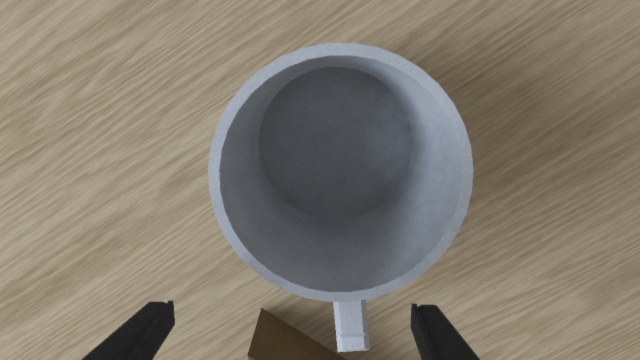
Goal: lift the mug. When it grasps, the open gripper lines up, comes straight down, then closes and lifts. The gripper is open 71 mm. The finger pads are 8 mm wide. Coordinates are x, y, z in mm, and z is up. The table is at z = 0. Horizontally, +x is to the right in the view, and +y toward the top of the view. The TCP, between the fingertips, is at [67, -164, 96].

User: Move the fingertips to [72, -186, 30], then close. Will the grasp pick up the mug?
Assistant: Yes.

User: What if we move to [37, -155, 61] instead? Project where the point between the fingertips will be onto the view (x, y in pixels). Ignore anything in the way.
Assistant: [220, 244]

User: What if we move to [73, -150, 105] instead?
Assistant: [311, 281]

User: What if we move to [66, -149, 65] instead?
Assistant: [295, 232]

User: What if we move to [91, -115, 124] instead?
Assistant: [390, 171]

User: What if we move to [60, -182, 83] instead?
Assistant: [275, 342]

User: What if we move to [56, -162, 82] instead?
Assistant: [263, 285]

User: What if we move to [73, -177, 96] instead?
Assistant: [313, 350]
